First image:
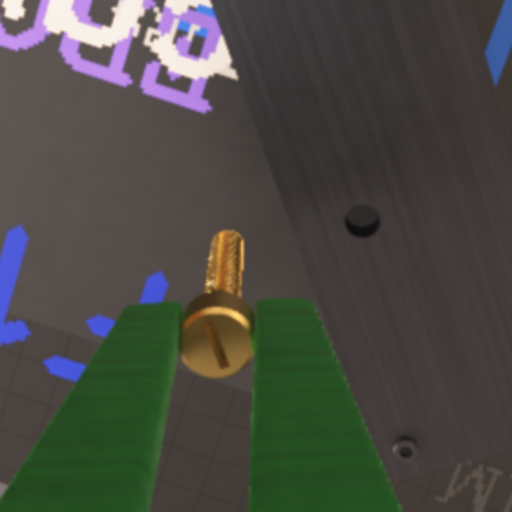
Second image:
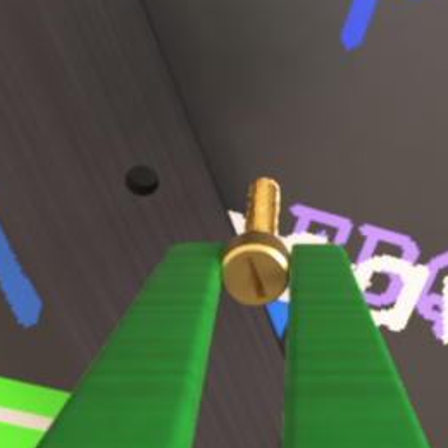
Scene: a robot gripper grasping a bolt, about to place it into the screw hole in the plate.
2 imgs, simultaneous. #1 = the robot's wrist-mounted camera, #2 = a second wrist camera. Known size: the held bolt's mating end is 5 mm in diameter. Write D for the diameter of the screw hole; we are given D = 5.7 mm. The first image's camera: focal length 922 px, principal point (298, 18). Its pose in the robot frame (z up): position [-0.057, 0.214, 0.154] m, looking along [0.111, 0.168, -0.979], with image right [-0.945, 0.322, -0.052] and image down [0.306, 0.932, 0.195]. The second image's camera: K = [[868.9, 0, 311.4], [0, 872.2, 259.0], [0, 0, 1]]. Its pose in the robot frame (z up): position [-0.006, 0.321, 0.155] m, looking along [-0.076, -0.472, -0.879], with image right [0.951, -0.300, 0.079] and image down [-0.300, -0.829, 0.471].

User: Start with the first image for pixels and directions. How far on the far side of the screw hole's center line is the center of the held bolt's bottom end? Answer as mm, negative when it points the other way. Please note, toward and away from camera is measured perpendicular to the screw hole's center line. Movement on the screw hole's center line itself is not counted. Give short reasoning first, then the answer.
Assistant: The first image: tip at (227, 244), screw hole at (362, 221)
The second image: tip at (264, 191), screw hole at (142, 180)
Let g be the gap along the axis, d the offset away from the first image's camera, and s the offset to the right in the first image
s ≈ -20.3 mm
In the first image it looks 2.9 mm out along the axis: 0.4 g + 0.9 d + 0.15 s = 2.9
In the second image it looks -3.1 mm out along the axis: 0.4 g - 0.9 d + 0.14 s = -3.1
Solving: g = 7.1 mm, d = 3.4 mm
=> 3.4
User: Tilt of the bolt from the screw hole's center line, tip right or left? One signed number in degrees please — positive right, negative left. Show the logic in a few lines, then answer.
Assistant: Tip at (227, 244)
20 mm back along its center line: (220, 310)
If it were straight, that would be at (208, 311)
The difference has a component of 11.9 px right
At about 7.64 px/mm, that's 11.9 / 7.64 = 1.6 mm
Its back end leans asin(1.6 / 20) = 5° that way, so its tip points left
=> -5
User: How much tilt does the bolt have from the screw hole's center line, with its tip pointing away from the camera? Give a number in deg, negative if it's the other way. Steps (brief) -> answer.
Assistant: If it were straight, the bolt would be seen about 26° from end-on
It's seen about 25° from end-on
Its back end leans 26 - 25 = 1° towards the camera, so its tip points away from the camera
=> 1
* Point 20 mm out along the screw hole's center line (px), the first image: (364, 281)
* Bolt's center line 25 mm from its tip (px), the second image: (256, 265)
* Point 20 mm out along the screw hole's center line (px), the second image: (129, 233)
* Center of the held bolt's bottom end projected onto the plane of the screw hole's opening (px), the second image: (263, 174)
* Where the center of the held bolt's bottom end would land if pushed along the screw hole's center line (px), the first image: (233, 224)
